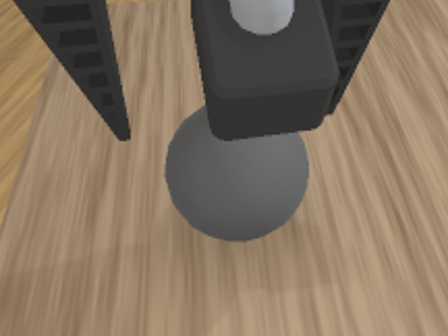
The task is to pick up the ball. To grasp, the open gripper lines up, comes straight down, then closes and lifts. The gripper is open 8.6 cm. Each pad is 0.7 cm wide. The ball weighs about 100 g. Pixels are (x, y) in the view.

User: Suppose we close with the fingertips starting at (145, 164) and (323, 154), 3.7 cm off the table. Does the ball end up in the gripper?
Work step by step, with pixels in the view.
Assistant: Way in: clear.
The fingers overlap it by 3.2 cm from their tips.
Width at the pads: 6.7 cm
Once gripped, the pads press on it about 10° from head-on.
Weight: about 100 g
Center of mass: (237, 169), 0.5 cm horizontally from the middle of where it's gripped
The pads can hold that.
Answer: Yes
